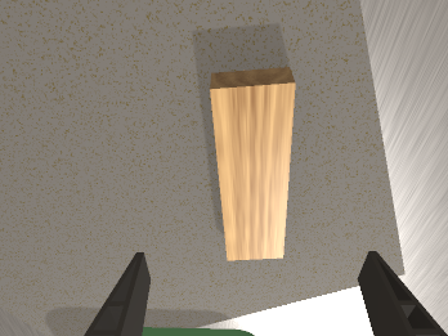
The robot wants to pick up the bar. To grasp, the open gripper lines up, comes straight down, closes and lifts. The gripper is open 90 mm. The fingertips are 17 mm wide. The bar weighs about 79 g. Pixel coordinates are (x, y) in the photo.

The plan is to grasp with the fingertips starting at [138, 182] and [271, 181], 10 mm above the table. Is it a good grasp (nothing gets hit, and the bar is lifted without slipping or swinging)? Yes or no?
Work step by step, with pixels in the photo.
Way in: a finger hits the bar at [277, 202].
Answer: No
